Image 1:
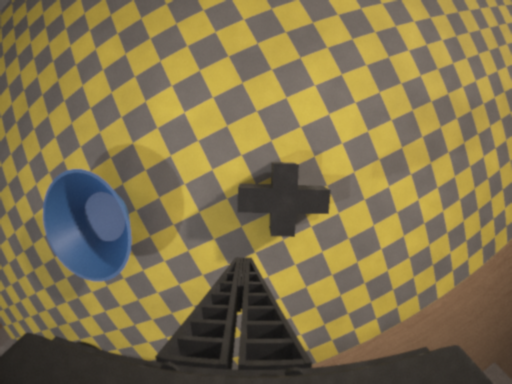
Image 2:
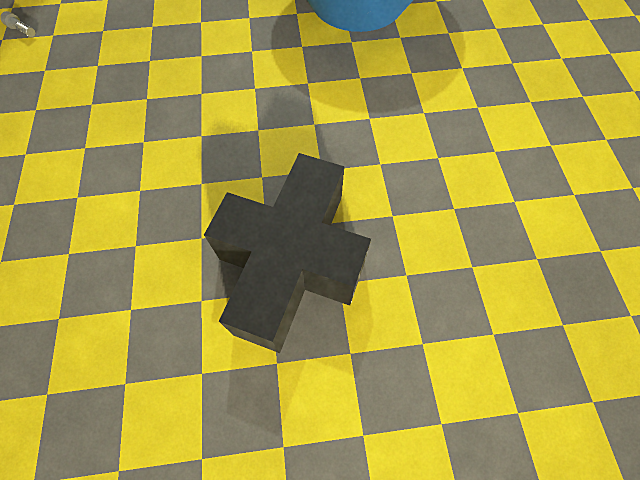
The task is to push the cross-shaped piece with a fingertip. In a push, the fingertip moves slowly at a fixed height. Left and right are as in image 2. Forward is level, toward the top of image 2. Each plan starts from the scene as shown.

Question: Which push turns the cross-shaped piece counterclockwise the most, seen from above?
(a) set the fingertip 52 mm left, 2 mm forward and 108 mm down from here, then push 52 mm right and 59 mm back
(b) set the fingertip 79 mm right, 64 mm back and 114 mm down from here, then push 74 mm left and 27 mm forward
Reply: (a)

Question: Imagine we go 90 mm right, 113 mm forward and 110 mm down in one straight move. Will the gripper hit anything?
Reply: Yes

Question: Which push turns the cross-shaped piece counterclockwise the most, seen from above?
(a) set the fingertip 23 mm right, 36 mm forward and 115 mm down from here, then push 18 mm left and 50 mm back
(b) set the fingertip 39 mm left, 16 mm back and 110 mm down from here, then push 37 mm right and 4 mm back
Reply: (a)

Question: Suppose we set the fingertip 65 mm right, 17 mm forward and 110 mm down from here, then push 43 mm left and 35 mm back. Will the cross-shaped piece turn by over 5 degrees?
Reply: Yes.

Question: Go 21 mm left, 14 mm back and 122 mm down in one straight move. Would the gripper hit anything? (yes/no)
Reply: yes

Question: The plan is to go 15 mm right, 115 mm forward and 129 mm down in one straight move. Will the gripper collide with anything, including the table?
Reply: Yes

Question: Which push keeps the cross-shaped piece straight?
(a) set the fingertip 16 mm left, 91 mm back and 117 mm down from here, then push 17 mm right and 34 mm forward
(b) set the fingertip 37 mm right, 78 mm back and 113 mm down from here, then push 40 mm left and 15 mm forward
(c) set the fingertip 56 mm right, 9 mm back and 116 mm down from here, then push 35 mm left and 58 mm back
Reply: (a)
